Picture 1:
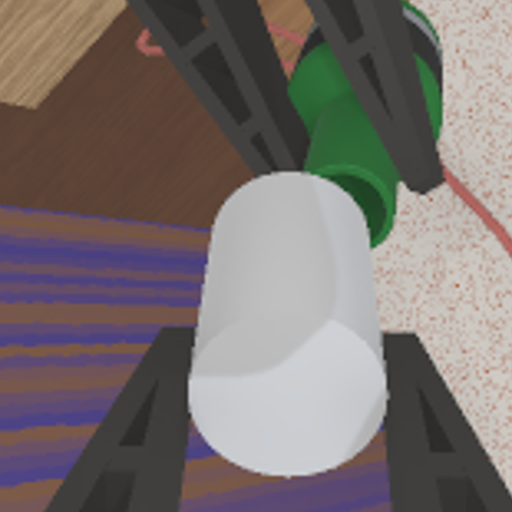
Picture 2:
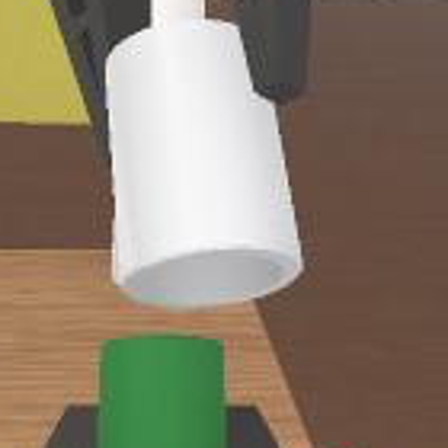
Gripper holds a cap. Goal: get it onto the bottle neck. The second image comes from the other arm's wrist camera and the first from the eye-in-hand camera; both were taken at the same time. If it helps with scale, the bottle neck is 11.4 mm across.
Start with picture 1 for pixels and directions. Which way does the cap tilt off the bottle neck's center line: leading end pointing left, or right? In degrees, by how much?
7.9 degrees left
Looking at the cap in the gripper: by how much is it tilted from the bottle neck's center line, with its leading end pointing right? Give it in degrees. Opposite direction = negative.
-7.9
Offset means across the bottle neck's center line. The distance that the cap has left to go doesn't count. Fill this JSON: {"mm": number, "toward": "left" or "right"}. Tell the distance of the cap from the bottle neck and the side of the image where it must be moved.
{"mm": 5.0, "toward": "right"}
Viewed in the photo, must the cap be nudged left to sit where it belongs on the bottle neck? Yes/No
No
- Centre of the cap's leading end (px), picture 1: (290, 240)
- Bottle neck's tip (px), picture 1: (344, 211)
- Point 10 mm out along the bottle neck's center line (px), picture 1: (335, 261)
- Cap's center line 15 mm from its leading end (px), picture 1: (288, 331)
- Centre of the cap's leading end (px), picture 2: (212, 280)
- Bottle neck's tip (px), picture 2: (161, 344)
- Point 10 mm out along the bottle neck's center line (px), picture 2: (161, 237)
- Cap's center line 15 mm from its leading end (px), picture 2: (194, 135)
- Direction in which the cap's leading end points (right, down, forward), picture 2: [0.10, 0.83, -0.55]
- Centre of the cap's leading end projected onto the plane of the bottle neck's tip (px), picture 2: (213, 340)
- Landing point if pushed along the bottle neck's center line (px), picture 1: (297, 215)
